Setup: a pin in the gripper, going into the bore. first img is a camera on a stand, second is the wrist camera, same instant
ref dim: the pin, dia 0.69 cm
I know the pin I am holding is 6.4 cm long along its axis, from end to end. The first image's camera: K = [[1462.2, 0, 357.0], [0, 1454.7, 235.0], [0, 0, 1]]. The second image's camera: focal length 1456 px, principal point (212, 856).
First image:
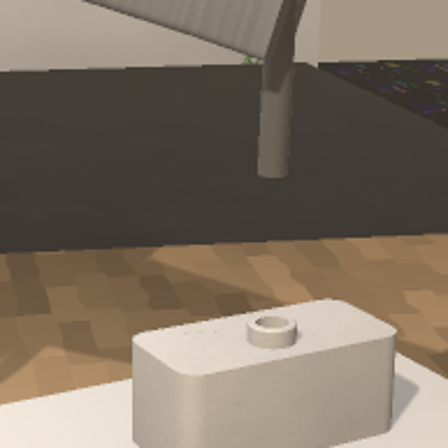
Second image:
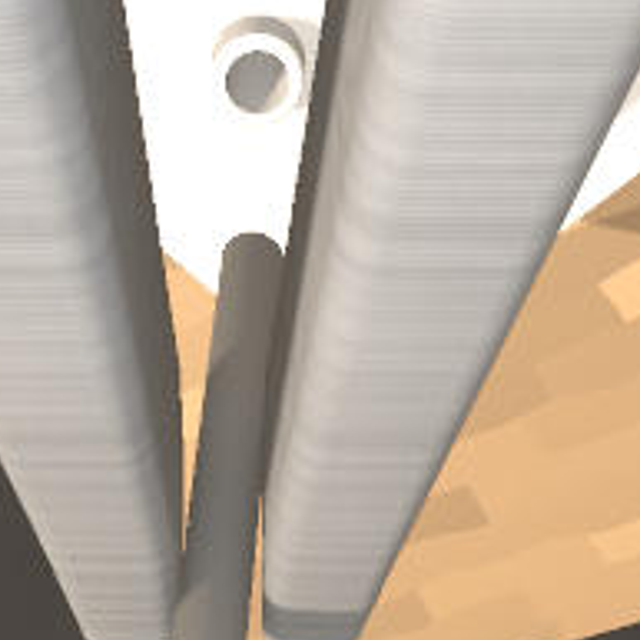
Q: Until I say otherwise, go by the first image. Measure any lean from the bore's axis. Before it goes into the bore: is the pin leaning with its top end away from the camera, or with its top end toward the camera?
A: toward
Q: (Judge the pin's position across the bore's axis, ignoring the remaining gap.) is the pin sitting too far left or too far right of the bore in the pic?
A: too far left
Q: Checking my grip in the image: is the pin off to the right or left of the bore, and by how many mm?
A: Left, 1.1 mm
